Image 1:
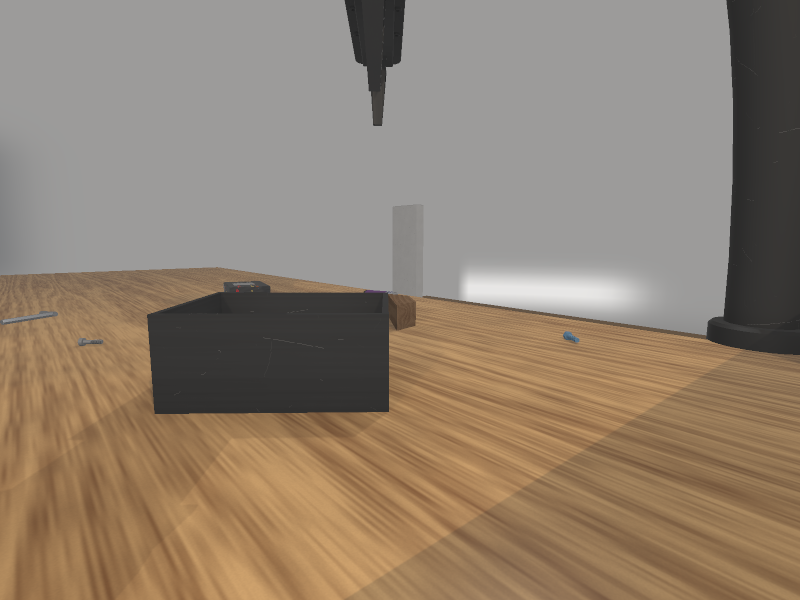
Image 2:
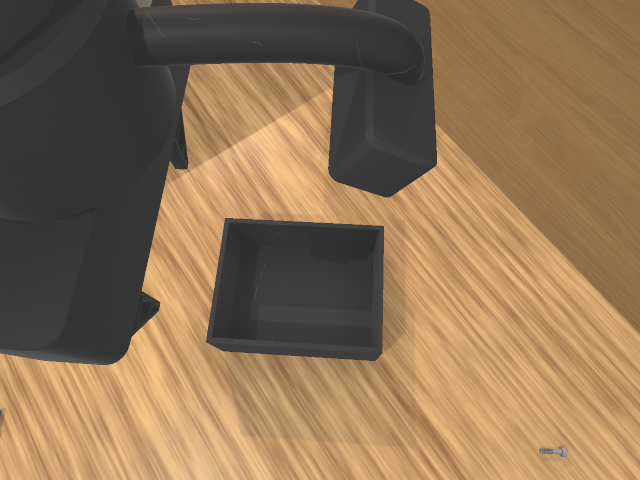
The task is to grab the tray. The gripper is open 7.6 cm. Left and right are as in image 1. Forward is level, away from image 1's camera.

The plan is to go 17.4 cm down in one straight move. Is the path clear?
No
